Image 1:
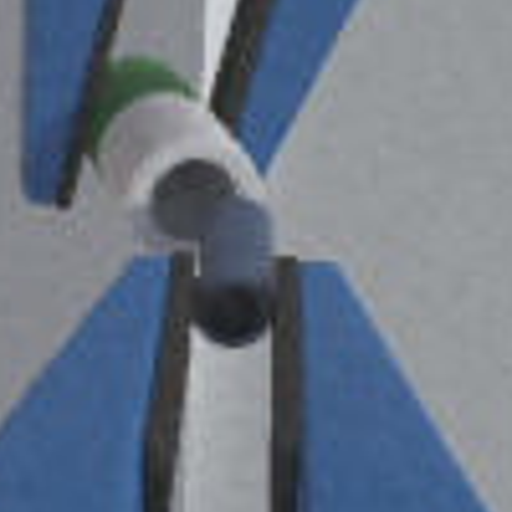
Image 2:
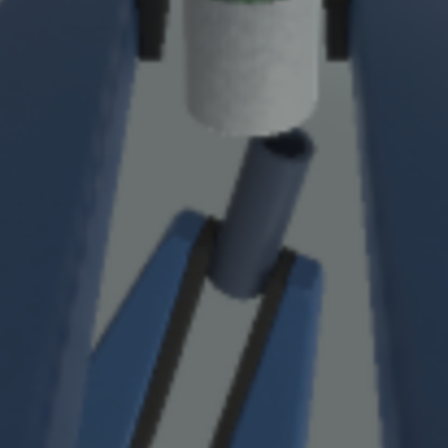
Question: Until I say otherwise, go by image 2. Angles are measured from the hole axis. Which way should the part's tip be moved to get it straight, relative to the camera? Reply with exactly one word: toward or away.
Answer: away
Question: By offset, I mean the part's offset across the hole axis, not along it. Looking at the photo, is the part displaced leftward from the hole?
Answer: No
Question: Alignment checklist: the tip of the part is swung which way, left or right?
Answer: right
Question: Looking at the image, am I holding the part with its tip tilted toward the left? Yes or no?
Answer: No
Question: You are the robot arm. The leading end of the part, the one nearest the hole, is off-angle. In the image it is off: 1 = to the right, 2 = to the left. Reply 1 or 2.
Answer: 1
